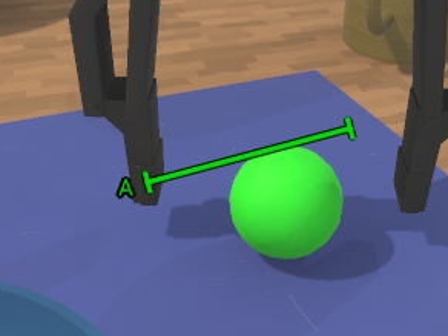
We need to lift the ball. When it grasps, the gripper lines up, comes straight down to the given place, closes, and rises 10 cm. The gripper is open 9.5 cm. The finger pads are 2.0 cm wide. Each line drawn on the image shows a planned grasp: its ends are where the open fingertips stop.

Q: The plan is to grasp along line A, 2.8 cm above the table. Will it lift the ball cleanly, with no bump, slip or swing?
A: No.
